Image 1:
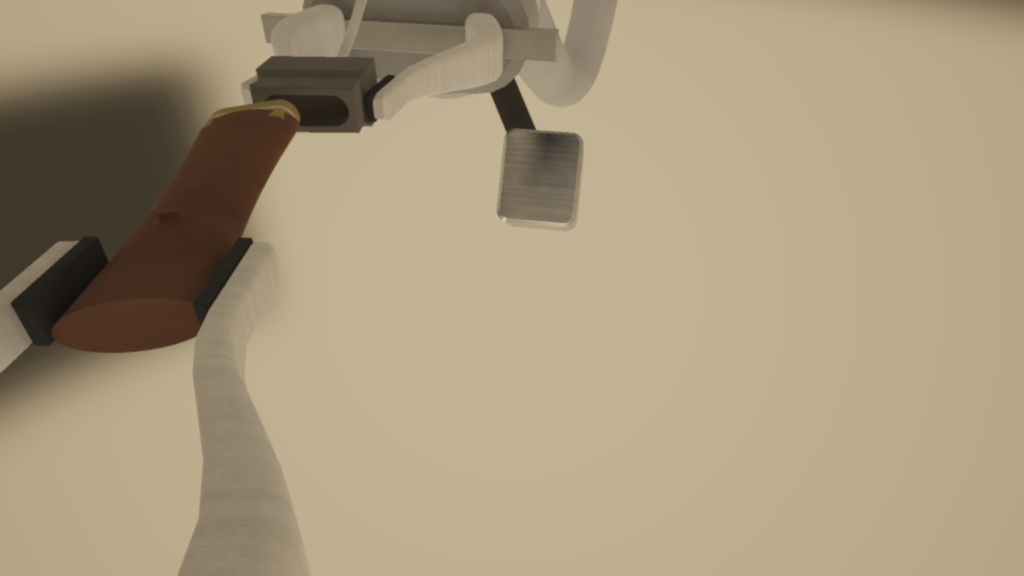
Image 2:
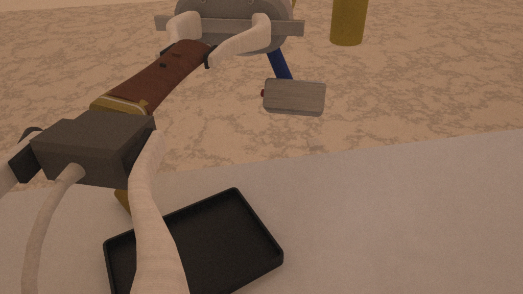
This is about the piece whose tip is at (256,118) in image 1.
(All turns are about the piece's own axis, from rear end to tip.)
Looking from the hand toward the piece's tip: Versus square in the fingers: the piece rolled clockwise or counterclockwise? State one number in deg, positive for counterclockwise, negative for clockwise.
8
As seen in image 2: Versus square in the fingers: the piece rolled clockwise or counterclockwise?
Clockwise
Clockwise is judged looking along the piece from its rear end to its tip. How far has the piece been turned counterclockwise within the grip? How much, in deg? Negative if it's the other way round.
8
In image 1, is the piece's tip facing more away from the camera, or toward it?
Away
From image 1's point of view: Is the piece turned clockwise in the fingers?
No
